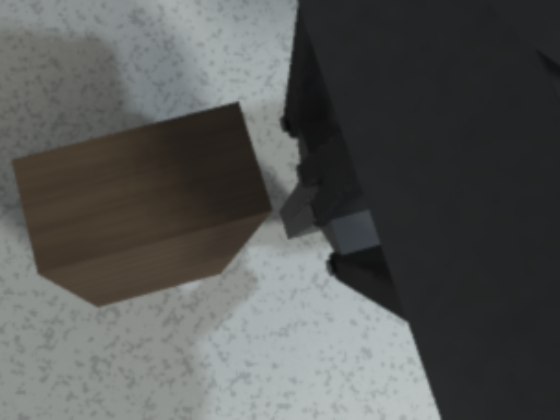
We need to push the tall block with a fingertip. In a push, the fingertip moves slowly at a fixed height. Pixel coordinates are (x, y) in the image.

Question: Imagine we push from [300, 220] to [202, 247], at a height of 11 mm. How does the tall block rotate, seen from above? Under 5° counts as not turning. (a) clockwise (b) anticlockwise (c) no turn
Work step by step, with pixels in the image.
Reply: In the image, it goes mostly left.
The center of mass is at [148, 234]. Projected to the push's height, it's at [151, 256].
The push's line passes through the center of mass.
Pushing left, through the center of mass, slides it with almost no turn.
Answer: c
